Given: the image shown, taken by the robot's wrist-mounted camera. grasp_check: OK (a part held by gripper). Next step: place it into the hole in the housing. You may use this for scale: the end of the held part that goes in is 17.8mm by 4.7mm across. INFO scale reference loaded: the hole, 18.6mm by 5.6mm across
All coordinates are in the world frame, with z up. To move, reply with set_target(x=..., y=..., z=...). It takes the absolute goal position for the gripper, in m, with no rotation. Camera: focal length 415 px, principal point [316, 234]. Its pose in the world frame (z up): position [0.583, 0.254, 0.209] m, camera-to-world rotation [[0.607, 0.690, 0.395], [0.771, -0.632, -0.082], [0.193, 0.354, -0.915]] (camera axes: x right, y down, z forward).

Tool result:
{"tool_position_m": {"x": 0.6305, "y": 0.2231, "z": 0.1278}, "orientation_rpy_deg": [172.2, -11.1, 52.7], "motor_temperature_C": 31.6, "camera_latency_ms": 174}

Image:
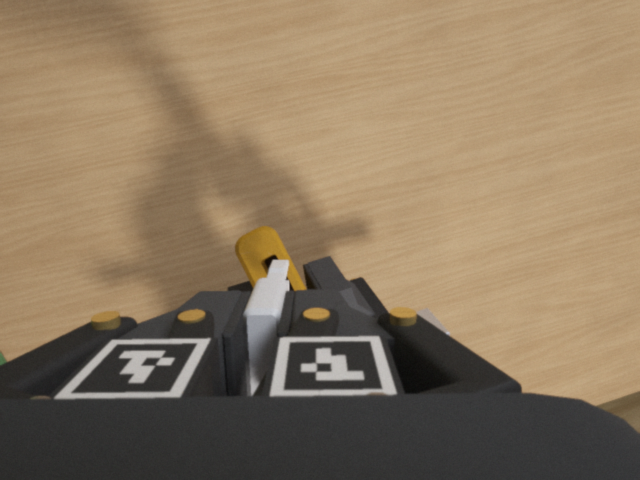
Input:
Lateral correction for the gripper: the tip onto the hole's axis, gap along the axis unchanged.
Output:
set_target(x=0.6302, y=0.2230, z=0.1277)
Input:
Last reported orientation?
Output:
[172.2, -11.1, 52.7]
